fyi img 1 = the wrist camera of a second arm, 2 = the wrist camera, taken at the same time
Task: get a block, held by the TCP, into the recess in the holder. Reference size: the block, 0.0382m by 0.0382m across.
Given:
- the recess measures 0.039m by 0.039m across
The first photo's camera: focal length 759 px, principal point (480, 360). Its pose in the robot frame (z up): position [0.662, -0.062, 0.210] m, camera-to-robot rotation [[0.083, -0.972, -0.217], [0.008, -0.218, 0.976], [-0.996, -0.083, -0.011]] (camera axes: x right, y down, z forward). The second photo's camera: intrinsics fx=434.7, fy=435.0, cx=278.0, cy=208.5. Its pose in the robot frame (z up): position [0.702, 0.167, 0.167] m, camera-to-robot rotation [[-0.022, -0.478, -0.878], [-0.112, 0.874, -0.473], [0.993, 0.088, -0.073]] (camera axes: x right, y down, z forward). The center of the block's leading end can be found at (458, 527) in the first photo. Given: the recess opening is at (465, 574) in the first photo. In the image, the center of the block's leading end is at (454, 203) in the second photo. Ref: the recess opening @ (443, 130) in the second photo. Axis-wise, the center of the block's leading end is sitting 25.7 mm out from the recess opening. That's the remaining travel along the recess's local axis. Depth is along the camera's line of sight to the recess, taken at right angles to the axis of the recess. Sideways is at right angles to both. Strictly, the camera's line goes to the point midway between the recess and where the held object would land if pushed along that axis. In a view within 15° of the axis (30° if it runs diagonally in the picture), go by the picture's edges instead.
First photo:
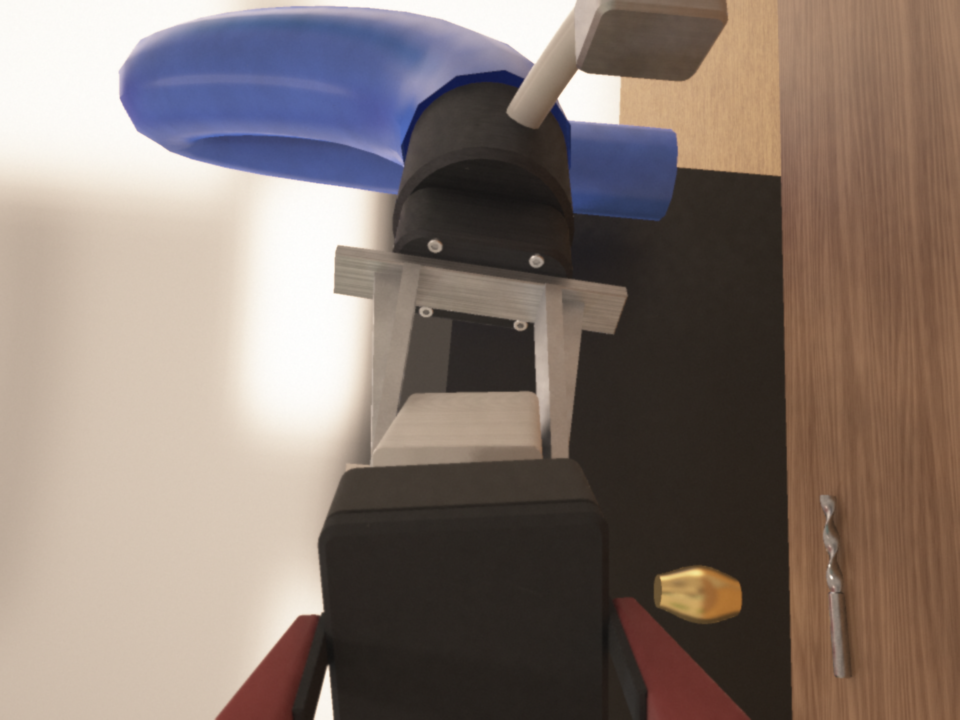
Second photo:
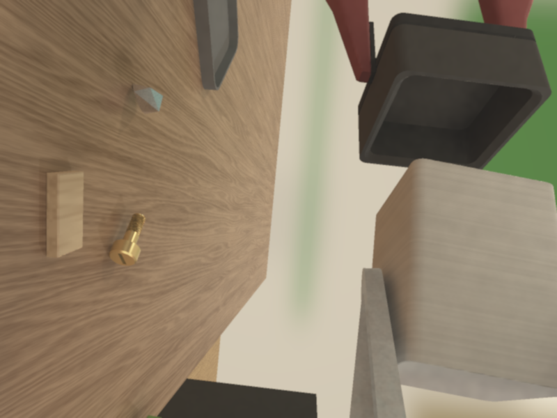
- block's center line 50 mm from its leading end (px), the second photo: (456, 378)
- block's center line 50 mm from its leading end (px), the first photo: (474, 457)
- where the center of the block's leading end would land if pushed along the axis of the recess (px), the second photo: (444, 134)
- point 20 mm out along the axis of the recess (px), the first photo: (463, 528)
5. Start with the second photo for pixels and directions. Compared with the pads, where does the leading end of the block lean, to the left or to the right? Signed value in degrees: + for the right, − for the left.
6
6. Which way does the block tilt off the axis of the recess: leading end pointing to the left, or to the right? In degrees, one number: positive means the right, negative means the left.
6
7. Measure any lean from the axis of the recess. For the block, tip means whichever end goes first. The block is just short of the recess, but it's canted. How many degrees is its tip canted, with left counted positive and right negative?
-6°
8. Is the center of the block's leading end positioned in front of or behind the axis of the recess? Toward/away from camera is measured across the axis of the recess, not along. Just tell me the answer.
behind
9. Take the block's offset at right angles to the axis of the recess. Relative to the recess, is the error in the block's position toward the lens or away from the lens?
Away from the lens
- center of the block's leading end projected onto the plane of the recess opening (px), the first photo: (460, 585)
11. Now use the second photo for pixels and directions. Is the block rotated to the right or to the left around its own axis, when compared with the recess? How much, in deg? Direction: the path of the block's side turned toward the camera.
0 degrees
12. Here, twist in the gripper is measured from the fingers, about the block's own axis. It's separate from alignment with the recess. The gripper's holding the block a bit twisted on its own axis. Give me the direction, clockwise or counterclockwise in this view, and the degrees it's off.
Clockwise, 10°
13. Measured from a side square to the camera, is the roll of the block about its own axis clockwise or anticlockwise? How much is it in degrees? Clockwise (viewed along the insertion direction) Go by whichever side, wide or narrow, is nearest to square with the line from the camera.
clockwise, 25 degrees
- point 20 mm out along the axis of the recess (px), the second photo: (451, 182)
